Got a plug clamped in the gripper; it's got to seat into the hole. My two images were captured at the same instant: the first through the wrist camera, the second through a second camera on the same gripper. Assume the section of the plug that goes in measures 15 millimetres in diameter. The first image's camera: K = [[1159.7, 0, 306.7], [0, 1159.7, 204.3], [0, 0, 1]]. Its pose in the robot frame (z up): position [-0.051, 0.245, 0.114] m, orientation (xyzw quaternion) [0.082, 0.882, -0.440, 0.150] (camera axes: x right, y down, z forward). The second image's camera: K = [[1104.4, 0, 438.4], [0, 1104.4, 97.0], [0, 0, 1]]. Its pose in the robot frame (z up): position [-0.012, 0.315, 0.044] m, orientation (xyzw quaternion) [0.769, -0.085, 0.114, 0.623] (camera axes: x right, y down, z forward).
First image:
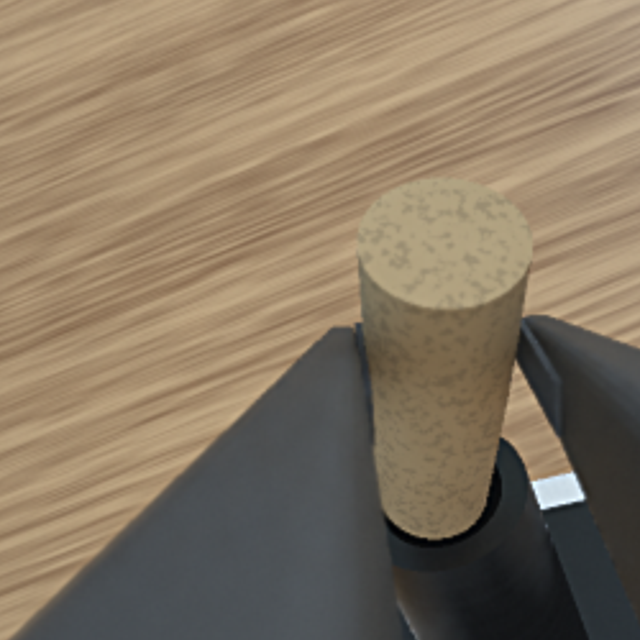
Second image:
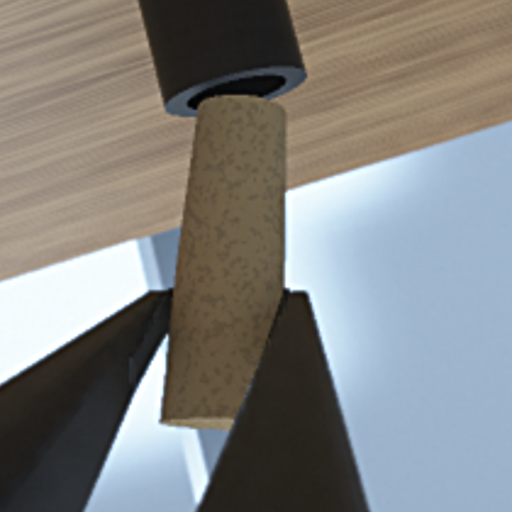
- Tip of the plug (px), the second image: (242, 111)
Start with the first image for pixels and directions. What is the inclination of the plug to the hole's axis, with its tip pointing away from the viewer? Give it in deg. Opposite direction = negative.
14
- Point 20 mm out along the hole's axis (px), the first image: (391, 384)
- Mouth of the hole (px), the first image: (440, 493)
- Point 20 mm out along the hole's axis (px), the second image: (270, 221)
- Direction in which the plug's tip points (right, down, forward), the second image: [0.00, -0.93, 0.37]
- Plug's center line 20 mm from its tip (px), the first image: (436, 392)
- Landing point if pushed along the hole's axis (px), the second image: (236, 89)
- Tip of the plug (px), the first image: (432, 488)
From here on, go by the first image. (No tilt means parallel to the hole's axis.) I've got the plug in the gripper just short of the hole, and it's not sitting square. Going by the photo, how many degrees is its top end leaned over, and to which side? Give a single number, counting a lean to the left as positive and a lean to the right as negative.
-13°
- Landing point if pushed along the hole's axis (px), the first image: (440, 505)
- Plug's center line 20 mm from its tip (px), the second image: (232, 243)
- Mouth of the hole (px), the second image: (237, 92)
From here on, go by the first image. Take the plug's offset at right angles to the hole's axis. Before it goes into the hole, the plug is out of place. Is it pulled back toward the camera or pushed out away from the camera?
Pulled back
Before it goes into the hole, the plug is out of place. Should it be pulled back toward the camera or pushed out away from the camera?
Pushed out
